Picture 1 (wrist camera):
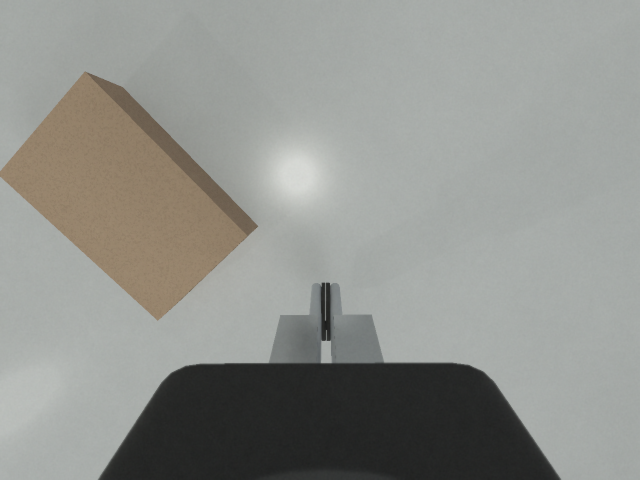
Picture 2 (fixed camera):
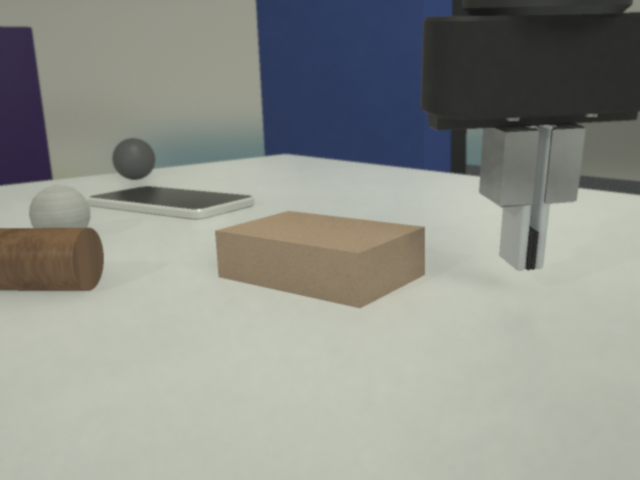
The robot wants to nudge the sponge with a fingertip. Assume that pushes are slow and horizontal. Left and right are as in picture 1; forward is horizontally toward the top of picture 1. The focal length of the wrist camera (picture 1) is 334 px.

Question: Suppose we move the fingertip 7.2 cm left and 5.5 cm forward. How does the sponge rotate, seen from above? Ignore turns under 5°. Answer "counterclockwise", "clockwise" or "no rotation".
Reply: counterclockwise

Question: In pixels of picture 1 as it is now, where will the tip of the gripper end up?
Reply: (168, 186)

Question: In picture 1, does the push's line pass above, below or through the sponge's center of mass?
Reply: Above it
